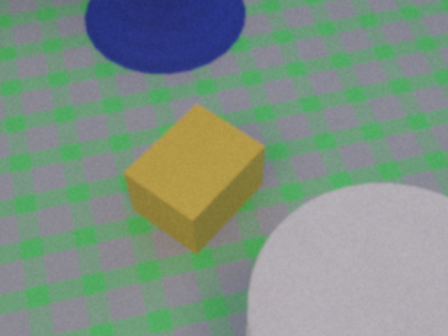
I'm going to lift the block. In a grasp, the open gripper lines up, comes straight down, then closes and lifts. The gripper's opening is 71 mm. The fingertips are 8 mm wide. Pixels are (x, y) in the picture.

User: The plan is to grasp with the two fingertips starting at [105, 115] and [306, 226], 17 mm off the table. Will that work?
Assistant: Yes.
